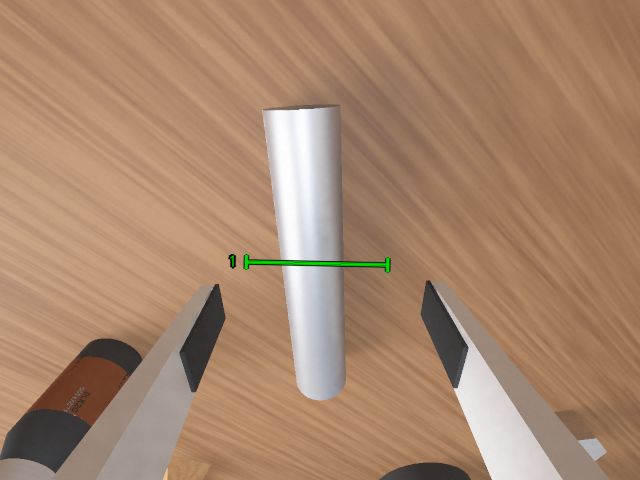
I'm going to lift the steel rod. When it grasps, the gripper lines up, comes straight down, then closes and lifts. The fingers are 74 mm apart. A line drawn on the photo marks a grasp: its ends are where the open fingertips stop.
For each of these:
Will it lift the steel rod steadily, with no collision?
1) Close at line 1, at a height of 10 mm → Yes.
